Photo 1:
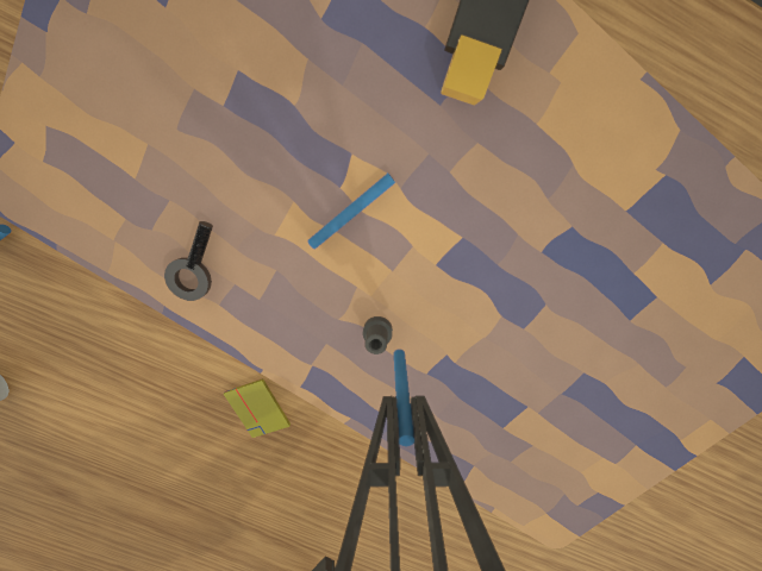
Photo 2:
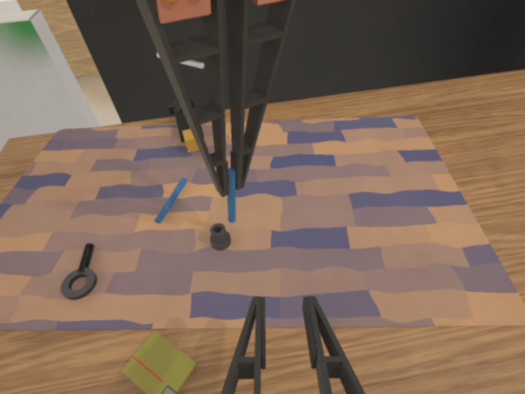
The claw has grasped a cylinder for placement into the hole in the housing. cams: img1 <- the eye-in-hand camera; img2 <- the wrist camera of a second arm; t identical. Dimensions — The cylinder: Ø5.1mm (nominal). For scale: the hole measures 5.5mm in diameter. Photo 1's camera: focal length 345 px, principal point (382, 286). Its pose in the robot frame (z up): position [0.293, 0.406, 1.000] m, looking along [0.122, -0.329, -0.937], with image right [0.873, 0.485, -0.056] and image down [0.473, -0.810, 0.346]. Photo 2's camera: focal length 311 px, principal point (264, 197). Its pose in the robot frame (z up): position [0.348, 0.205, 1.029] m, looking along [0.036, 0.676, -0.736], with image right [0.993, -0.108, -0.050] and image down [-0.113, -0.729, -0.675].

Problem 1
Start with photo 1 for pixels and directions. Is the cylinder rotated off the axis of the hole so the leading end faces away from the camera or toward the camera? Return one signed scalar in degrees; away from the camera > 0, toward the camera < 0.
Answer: -6
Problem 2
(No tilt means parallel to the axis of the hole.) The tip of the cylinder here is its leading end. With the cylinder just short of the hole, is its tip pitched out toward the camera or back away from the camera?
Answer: Out toward the camera
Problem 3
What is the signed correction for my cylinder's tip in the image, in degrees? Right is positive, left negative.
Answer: 4°
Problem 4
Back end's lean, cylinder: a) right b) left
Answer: a
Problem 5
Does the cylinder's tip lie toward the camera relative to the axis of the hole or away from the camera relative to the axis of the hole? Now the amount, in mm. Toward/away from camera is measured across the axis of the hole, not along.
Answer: 1.3 mm away
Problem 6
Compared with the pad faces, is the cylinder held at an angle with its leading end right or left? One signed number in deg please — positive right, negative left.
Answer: 0
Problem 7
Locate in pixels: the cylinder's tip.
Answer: (399, 353)
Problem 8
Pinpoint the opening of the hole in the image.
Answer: (375, 345)
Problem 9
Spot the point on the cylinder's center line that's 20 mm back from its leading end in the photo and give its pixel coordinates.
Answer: (401, 385)
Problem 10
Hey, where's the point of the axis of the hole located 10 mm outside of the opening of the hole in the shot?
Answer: (374, 357)
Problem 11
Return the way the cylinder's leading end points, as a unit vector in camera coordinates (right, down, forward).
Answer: [-0.01, -0.44, 0.90]
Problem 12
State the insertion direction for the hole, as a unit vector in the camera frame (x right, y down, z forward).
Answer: [0.06, -0.35, 0.94]
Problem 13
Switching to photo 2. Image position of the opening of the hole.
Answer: (217, 228)
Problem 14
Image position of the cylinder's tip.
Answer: (232, 219)
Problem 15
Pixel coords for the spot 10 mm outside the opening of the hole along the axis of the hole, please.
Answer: (215, 219)
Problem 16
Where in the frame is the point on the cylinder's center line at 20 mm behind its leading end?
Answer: (231, 200)
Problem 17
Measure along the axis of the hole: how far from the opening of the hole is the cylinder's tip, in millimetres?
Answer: 3.5 mm
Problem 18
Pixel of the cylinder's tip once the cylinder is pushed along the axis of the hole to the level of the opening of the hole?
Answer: (232, 223)
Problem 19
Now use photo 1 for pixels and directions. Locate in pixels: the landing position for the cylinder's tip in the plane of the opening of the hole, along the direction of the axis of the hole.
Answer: (399, 349)
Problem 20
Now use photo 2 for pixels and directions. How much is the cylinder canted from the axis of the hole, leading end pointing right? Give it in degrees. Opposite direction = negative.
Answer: -5
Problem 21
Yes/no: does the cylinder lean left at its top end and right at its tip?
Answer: no
